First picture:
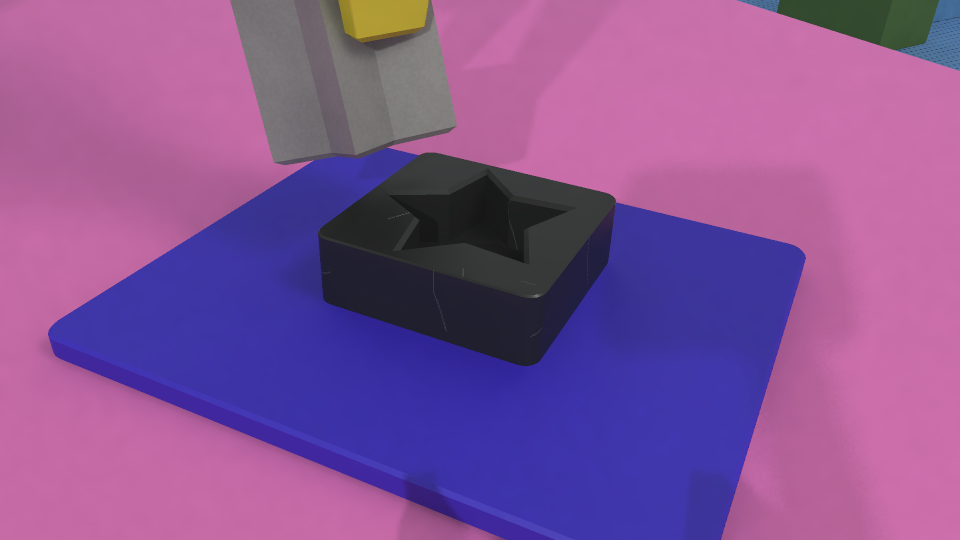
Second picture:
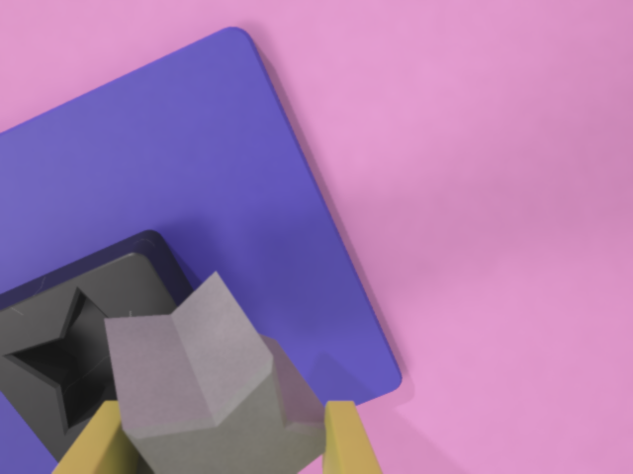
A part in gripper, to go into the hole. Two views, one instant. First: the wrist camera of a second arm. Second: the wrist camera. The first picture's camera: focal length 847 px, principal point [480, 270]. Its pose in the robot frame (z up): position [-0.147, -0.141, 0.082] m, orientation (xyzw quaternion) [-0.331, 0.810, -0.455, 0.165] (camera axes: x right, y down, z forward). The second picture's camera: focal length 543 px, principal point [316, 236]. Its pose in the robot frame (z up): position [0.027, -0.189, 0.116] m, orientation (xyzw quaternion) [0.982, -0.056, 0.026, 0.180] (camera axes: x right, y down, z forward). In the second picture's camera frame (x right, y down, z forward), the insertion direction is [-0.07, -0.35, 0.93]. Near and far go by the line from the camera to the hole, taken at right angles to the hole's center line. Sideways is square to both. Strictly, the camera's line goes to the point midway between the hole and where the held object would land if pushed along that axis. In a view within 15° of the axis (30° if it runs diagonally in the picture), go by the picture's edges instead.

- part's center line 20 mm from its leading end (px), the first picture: [349, 59]
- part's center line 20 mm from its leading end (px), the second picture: [207, 400]
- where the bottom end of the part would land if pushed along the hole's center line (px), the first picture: [371, 186]
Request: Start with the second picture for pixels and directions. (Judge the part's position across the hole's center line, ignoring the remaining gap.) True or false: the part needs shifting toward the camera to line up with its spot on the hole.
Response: False
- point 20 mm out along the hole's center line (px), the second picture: [74, 419]
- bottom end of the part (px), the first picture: [369, 145]
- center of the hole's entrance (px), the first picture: [473, 213]
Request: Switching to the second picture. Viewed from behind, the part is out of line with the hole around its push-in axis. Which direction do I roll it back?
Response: Counterclockwise
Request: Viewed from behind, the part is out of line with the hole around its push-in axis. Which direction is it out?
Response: Clockwise
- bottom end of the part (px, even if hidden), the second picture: [187, 353]
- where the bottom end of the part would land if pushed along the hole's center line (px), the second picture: [193, 330]
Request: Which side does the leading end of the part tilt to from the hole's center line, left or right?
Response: left
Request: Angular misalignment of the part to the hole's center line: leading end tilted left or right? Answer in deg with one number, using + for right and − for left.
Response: -18.3
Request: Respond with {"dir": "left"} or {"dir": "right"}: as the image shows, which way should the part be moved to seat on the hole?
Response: {"dir": "left"}
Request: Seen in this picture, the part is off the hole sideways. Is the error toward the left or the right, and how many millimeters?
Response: Toward the right, 19 mm
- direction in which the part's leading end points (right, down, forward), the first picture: [0.19, 0.94, 0.28]
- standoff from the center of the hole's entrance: 11 mm
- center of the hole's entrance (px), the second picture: [100, 369]
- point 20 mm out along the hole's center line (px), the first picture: [476, 132]
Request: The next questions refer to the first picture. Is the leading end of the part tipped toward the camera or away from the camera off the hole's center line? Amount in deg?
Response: 16.3° toward
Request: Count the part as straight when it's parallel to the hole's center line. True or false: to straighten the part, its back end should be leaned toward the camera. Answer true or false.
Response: true
